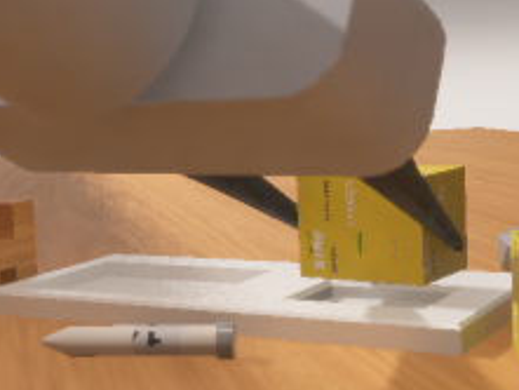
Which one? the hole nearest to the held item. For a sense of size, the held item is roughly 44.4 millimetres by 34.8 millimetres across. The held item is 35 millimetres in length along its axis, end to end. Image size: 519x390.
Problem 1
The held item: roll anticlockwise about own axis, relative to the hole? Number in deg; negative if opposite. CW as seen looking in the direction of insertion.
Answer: -5
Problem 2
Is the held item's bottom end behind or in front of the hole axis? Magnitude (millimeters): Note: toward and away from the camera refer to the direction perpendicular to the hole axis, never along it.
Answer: Can't tell exactly from this view: somewhere between 5 mm in front and 13 mm behind. I'd look again from closer, or from another side.
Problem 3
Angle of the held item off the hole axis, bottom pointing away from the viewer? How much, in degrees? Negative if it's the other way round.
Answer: 0
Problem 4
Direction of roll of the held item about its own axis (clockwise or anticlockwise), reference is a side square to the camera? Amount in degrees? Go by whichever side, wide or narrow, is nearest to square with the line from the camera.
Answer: Clockwise, 26°
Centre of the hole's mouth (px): [373, 292]
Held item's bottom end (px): [383, 273]
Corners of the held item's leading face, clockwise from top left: [300, 277], [348, 261], [467, 268], [423, 286]
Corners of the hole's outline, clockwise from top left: [289, 298], [332, 279], [457, 287], [420, 307]
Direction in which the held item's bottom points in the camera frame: [0.06, 0.99, 0.09]
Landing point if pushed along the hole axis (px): [384, 291]
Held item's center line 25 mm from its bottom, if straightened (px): [381, 199]
